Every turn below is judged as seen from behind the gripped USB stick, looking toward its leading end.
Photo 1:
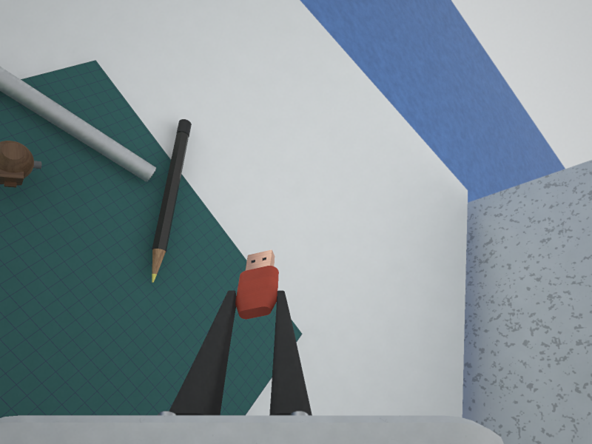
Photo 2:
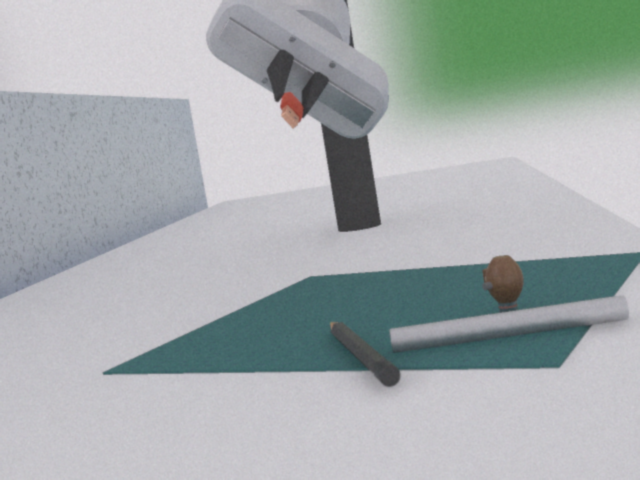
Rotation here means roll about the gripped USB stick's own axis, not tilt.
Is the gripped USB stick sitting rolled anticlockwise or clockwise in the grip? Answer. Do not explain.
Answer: Anticlockwise
